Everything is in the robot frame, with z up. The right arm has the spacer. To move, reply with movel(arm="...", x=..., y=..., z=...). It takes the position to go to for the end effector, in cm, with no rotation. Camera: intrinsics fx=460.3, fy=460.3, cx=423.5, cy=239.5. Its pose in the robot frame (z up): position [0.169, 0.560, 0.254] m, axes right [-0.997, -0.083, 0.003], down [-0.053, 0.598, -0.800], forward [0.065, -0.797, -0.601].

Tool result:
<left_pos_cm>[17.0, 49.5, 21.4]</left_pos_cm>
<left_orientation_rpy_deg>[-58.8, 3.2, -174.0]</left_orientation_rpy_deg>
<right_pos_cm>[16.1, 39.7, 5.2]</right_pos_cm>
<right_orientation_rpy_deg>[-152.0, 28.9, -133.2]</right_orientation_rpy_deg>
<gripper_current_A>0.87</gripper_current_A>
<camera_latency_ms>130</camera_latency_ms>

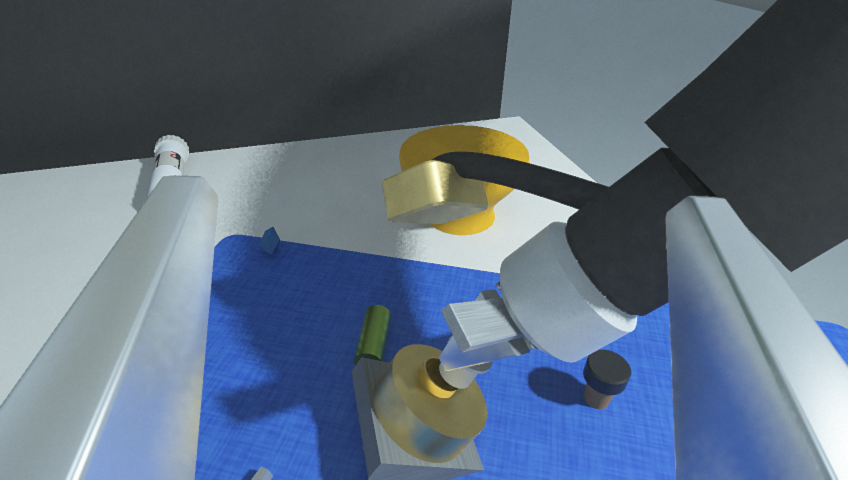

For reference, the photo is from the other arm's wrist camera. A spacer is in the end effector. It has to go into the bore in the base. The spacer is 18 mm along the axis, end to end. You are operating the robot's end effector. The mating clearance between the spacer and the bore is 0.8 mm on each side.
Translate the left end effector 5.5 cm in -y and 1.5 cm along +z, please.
movel(arm="left", x=17.0, y=44.0, z=22.9)

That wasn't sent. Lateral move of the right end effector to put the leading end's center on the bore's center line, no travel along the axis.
movel(arm="right", x=16.6, y=39.7, z=5.5)
